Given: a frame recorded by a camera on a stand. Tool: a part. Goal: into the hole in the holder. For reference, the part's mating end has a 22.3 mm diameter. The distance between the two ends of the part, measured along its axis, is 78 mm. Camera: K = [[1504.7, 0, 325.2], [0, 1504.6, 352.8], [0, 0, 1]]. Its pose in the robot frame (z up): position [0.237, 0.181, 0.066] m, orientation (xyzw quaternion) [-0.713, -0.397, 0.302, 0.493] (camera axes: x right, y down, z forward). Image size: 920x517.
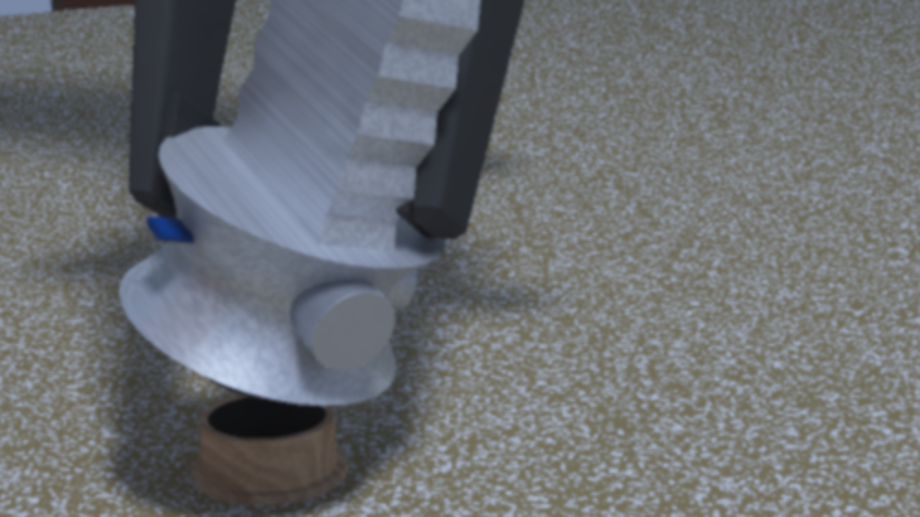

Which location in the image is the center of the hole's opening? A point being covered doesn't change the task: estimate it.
[267, 415]
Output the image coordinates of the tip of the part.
[245, 366]
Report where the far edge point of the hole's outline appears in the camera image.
[265, 394]
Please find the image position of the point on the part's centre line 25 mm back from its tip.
[287, 244]
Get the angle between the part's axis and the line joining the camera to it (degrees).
63
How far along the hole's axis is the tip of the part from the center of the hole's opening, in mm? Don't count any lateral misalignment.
13.9 mm
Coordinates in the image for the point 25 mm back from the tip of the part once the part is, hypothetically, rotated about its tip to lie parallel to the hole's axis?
[237, 231]
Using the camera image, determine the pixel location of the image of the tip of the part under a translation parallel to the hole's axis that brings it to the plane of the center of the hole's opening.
[250, 438]
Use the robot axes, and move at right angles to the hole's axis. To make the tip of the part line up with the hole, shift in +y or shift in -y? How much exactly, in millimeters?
7.7 mm +y
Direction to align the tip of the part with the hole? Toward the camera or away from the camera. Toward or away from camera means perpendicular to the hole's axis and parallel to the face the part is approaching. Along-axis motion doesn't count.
away
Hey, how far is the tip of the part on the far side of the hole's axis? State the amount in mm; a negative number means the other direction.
-10.6
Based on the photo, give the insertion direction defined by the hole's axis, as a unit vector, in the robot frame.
[0.00, 0.00, -1.00]
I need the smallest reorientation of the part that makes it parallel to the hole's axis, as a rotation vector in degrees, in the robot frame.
[14, -17, 0]
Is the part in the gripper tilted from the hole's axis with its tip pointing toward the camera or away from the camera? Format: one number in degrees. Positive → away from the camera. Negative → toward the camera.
9
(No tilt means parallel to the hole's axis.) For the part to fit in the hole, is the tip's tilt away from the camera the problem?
Yes
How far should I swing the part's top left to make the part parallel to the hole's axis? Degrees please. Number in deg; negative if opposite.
20
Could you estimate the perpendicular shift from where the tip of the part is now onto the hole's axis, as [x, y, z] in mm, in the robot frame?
[-7.9, 7.7, 0.0]
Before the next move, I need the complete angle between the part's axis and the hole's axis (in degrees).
22
